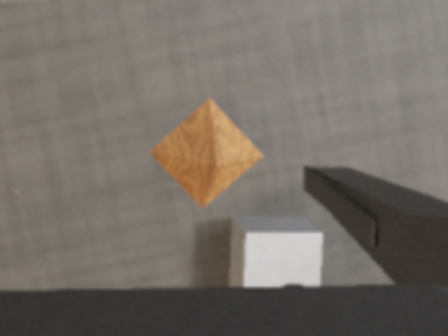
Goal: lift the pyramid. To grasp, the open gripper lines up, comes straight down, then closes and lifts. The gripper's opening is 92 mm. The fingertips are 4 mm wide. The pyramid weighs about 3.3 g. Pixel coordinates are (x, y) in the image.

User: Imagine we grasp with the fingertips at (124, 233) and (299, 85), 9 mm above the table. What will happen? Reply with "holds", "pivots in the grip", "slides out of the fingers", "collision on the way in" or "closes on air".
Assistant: slides out of the fingers
